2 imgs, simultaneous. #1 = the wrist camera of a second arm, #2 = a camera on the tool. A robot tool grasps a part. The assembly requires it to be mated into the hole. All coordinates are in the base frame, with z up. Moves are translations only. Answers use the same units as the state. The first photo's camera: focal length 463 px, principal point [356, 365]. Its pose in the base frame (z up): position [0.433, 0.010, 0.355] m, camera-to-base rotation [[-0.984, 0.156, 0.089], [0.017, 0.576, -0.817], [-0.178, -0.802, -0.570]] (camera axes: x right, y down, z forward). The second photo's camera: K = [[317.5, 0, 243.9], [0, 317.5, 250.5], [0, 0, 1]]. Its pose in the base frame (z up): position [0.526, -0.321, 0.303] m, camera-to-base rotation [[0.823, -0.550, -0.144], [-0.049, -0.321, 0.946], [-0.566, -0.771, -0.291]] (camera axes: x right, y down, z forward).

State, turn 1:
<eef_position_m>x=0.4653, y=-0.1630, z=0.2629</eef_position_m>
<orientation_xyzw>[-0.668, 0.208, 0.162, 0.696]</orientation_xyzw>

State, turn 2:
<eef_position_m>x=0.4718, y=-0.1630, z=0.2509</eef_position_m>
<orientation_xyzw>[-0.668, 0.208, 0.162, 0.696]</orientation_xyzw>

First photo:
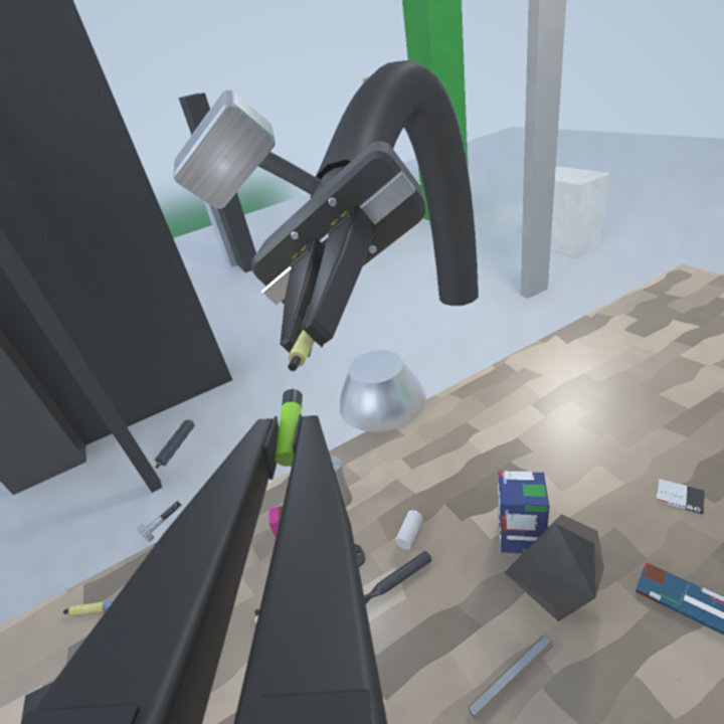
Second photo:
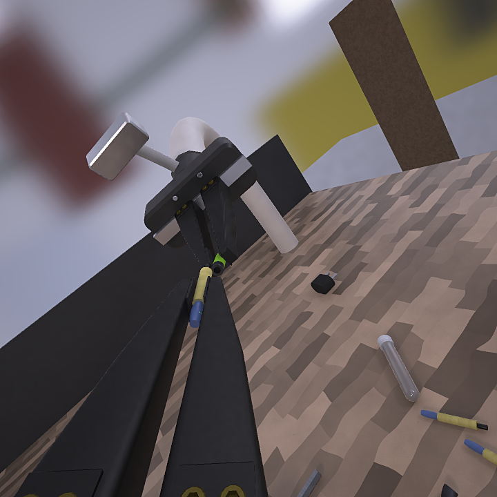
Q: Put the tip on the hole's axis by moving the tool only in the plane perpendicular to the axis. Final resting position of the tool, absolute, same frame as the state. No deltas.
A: x=0.4729, y=-0.1637, z=0.2439

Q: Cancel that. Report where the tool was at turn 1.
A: x=0.4653, y=-0.1630, z=0.2629
